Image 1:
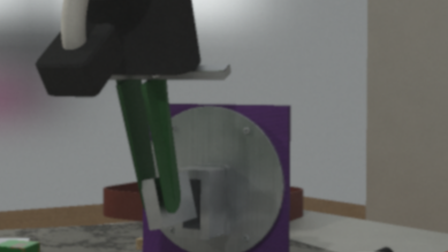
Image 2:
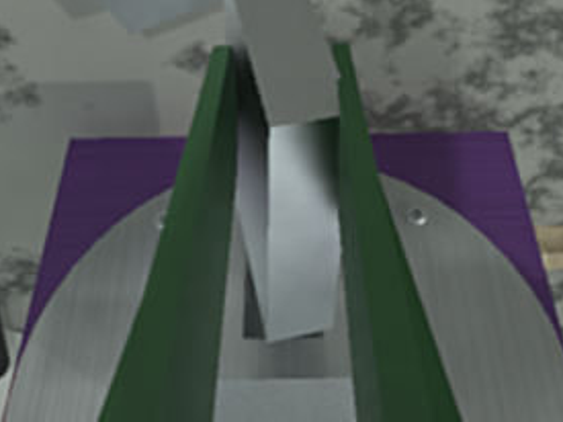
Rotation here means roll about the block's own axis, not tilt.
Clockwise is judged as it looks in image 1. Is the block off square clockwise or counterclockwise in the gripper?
Counterclockwise
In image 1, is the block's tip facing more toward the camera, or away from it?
Away
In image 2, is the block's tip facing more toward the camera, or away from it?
Away
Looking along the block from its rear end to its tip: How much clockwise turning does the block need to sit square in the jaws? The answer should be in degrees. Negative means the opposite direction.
+13
